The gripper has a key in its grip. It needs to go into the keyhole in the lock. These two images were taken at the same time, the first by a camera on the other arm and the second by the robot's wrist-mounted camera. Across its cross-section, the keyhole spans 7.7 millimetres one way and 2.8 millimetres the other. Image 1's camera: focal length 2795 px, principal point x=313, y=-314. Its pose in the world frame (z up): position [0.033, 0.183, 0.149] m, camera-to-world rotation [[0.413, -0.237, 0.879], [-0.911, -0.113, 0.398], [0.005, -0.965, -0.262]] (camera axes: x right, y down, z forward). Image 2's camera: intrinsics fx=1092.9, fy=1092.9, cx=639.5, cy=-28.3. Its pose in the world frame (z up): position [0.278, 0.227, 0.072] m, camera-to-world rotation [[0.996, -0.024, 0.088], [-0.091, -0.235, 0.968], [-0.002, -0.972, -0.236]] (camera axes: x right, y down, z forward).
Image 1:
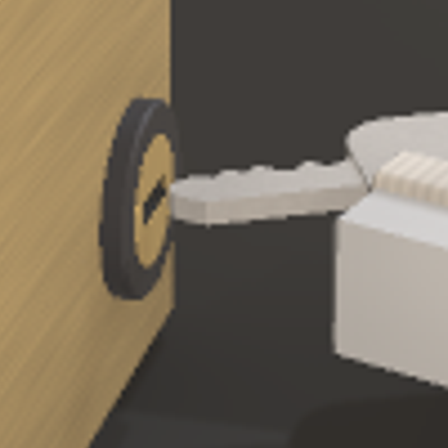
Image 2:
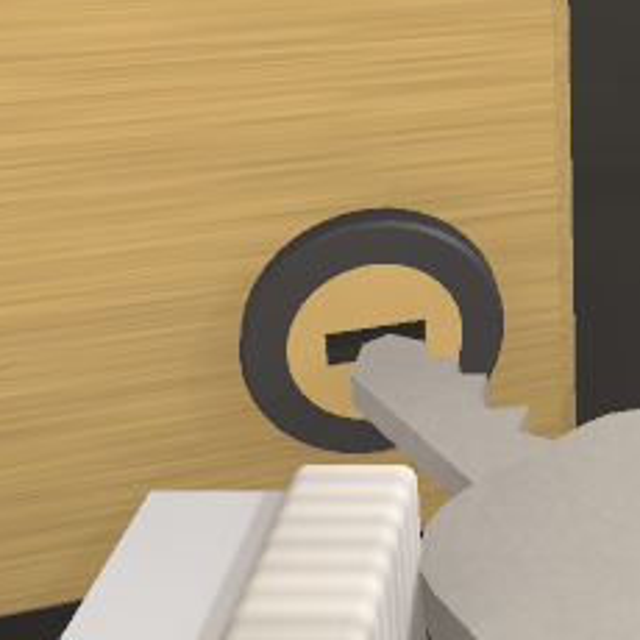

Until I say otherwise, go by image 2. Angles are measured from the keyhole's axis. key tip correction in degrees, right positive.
26

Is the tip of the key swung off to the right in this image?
No.

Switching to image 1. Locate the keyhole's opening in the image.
x=153, y=199

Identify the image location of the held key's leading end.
x=170, y=201

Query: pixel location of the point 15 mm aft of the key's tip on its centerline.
x=314, y=185

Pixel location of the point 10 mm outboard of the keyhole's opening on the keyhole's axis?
x=248, y=210

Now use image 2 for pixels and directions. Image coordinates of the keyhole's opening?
x=376, y=342

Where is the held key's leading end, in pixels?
x=377, y=354

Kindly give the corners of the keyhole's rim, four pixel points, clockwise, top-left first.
x=324, y=334, x=425, y=318, x=426, y=350, x=327, y=366

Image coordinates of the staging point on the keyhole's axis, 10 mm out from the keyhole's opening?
x=384, y=419

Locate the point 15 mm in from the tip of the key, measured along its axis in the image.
x=487, y=445

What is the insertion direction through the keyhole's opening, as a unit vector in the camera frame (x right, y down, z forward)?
[-0.28, -0.23, 0.93]

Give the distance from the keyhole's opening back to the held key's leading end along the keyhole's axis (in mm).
2

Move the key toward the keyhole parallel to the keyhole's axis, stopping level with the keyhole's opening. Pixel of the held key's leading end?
x=376, y=341

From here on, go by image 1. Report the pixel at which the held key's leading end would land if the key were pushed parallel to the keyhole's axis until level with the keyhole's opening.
x=153, y=199
